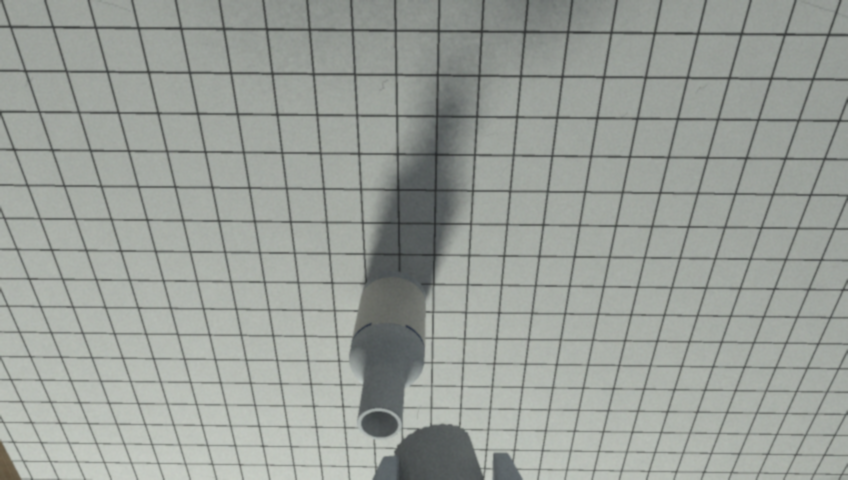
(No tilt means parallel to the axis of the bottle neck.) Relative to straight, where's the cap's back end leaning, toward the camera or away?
It's leaning away from the camera.

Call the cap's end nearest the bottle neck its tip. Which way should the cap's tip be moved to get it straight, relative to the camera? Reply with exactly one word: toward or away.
away

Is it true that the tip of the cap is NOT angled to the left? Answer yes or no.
no

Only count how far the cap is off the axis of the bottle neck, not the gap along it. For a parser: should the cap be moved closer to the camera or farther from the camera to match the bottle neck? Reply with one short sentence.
It should be moved farther from the camera.

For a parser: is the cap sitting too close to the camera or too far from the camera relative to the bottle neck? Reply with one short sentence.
It is too close to the camera.

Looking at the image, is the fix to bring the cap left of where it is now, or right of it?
The fix is to bring it left.

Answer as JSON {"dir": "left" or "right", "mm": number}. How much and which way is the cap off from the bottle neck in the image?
{"dir": "right", "mm": 13.1}
